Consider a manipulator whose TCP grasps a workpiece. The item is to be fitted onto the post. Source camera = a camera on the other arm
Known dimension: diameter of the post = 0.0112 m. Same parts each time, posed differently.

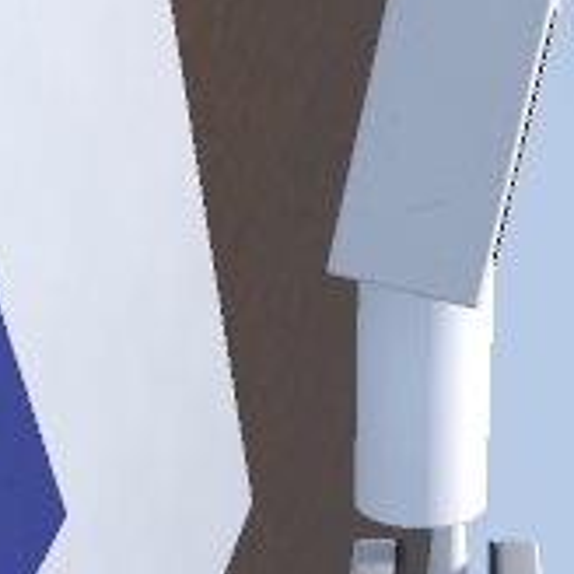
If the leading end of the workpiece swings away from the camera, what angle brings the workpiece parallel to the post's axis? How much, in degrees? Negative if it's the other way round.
-5
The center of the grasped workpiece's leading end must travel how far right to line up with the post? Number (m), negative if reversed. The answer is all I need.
0.0035

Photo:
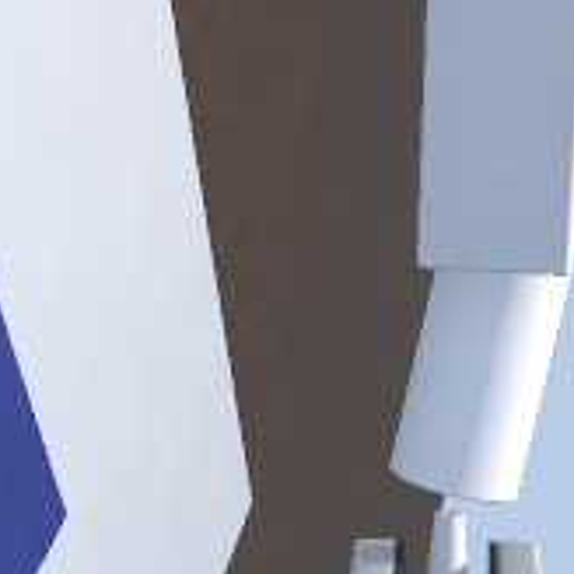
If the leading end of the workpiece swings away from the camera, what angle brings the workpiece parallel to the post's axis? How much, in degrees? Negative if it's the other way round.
3
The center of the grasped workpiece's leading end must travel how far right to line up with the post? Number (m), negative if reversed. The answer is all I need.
-0.0002

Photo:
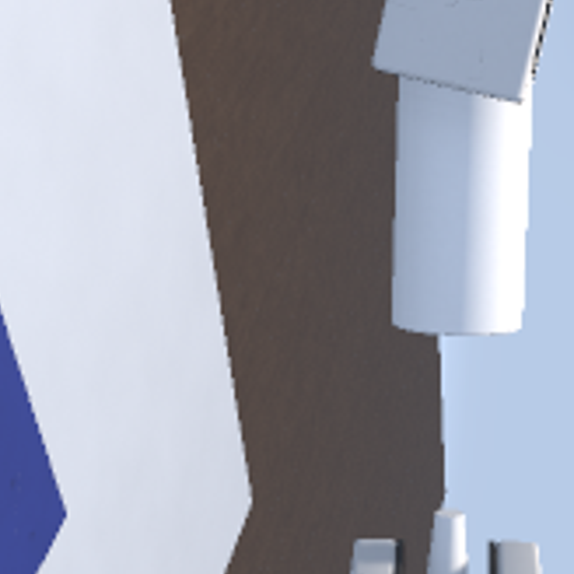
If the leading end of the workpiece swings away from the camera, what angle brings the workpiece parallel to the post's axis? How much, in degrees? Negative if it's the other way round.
0
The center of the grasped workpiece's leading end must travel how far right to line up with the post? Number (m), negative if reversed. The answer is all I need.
0.0000

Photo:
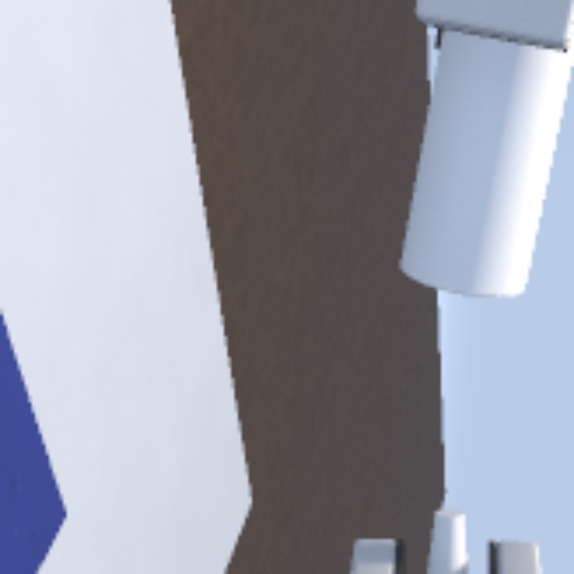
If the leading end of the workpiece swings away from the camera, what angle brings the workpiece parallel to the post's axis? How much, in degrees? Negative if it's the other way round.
-8
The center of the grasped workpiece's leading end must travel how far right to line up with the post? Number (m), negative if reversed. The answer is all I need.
-0.0005

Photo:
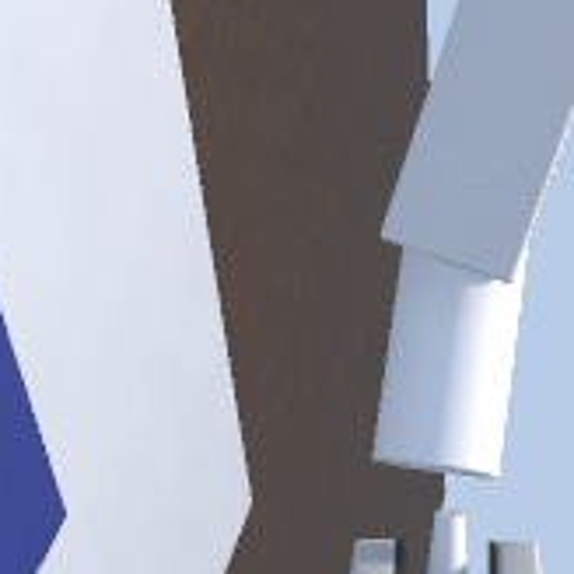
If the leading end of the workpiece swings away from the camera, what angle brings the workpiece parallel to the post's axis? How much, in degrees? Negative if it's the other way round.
18
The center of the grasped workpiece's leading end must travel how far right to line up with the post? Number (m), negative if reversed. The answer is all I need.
0.0019

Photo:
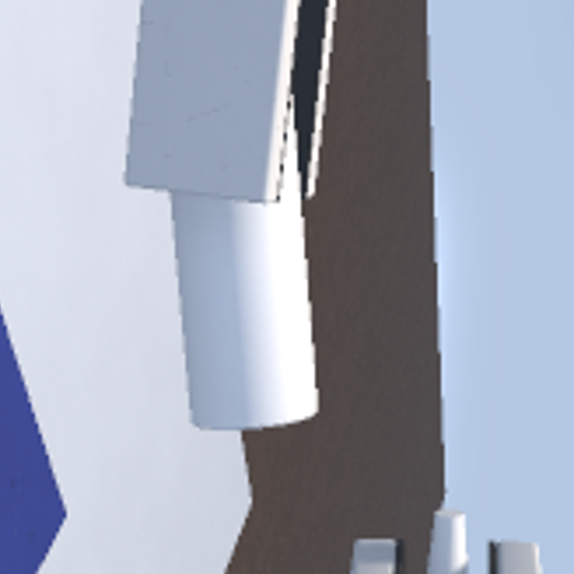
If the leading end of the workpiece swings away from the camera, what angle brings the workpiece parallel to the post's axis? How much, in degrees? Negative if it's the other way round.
2
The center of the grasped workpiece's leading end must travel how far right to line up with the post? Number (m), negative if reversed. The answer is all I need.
0.0236

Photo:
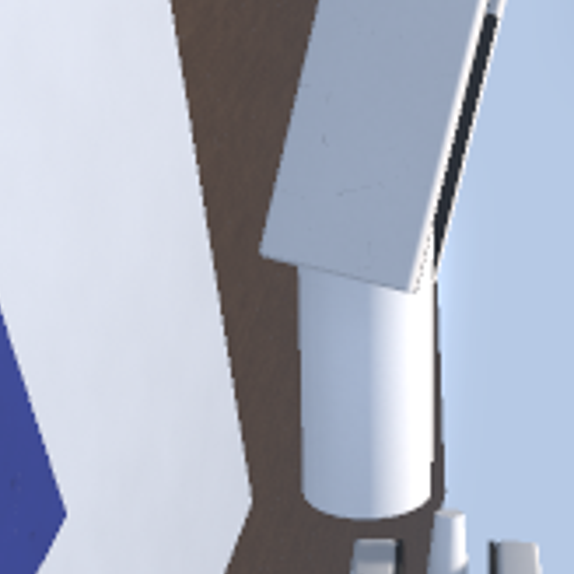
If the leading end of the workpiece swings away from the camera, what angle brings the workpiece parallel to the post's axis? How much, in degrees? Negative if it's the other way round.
-9
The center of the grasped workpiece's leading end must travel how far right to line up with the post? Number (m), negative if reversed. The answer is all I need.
0.0098

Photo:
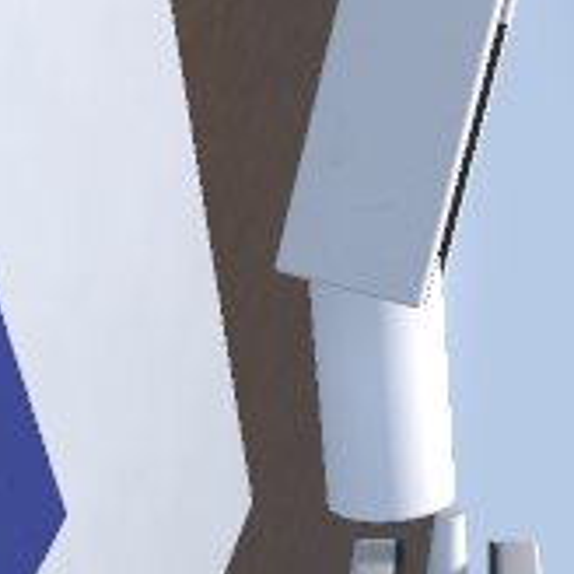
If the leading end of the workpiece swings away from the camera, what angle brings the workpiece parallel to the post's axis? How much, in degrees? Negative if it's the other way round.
-3
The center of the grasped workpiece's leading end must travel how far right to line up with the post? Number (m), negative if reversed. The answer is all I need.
0.0070
